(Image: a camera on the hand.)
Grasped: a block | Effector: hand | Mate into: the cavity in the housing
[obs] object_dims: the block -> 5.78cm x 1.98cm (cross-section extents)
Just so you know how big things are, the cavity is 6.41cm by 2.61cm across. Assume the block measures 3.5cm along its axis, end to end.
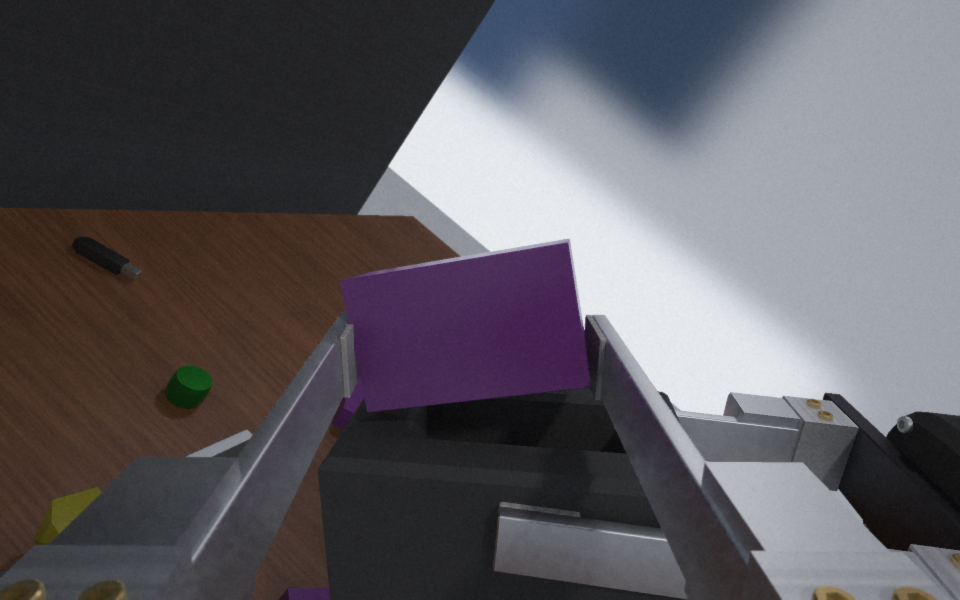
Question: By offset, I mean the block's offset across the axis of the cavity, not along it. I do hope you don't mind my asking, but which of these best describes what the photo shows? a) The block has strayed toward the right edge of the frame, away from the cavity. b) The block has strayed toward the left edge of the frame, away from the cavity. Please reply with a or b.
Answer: b
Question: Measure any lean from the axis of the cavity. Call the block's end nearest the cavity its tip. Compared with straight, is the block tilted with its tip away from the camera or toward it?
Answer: It's tilted with its tip toward the camera.
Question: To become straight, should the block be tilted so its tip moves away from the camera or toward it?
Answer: It should be tilted so its tip moves away from the camera.
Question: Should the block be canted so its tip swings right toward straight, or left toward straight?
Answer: Left
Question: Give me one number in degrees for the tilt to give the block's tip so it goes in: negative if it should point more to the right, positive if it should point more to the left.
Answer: +11°
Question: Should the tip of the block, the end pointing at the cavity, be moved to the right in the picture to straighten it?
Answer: No
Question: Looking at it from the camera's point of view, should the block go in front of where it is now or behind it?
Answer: behind
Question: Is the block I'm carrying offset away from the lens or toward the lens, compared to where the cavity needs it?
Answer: It's offset toward the lens.
